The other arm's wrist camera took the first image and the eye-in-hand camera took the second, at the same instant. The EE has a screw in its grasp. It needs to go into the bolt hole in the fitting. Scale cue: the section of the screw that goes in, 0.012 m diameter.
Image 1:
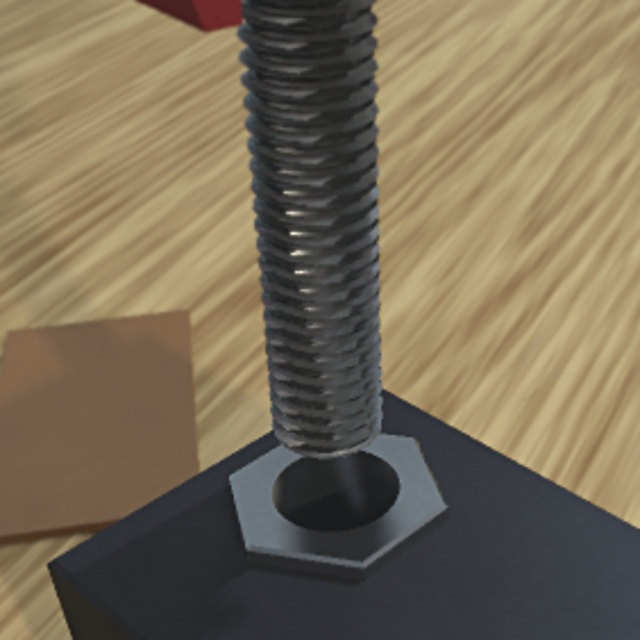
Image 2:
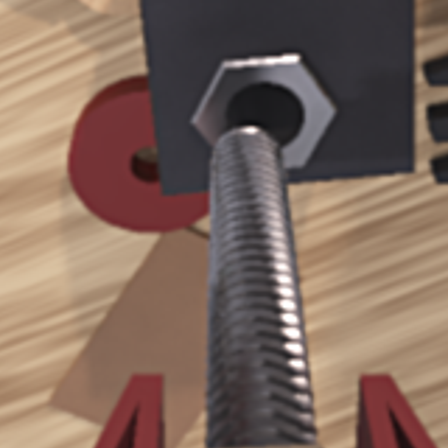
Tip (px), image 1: [327, 427]
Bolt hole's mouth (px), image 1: [336, 488]
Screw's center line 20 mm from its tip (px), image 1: [319, 259]
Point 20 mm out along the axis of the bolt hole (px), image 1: [319, 325]
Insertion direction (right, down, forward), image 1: [0.02, 0.77, 0.64]
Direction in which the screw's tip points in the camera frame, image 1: [-0.03, 0.77, 0.63]
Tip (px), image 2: [247, 157]
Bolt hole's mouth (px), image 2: [264, 117]
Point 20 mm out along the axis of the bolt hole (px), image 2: [277, 200]
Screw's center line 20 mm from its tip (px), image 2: [252, 246]
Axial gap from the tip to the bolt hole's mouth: 3.8 mm
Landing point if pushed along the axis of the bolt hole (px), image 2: [246, 143]
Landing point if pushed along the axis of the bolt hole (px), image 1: [330, 455]

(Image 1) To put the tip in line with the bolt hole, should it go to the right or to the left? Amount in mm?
0.2 mm right

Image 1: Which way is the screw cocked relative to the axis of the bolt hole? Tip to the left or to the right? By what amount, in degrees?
3° left

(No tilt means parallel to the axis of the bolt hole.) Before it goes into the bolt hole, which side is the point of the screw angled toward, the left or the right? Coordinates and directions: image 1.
It's angled toward the left.

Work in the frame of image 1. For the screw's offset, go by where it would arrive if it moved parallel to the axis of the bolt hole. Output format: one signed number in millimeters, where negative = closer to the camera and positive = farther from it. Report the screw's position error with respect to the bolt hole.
5.7

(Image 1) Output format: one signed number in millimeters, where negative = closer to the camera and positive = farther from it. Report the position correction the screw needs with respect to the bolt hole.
-5.7

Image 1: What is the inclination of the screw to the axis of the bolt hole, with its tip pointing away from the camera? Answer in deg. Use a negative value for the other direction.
0

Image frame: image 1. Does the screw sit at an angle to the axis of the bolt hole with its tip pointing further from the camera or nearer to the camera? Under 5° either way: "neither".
neither

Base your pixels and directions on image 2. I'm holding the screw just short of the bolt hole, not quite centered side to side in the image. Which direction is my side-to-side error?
Leftward.

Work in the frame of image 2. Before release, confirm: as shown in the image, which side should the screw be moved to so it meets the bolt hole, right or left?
Right
